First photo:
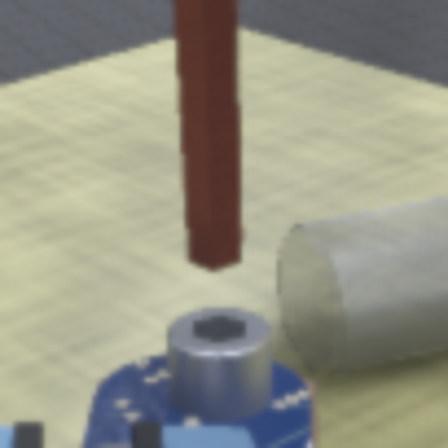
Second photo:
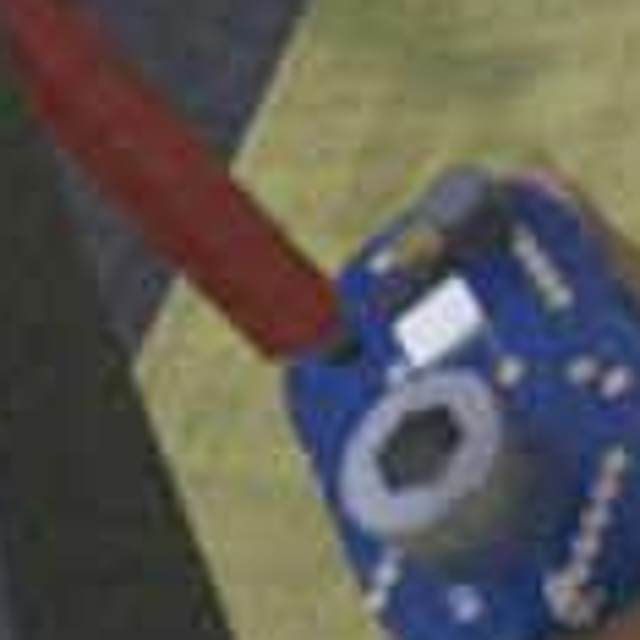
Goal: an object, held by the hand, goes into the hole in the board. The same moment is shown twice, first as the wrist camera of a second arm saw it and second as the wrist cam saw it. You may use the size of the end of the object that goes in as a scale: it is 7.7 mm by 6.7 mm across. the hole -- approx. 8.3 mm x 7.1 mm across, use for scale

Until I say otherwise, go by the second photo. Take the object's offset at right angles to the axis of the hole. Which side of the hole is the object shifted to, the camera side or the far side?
The far side, 4 mm.
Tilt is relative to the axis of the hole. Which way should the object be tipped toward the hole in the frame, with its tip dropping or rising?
rising
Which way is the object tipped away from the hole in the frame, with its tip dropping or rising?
dropping
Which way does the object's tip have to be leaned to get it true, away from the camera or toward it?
Away
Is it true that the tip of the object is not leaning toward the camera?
No
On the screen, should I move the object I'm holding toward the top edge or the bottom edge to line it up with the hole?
bottom
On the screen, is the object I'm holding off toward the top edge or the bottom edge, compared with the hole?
top
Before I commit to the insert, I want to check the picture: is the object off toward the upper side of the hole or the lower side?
It's off toward the upper side in the picture.
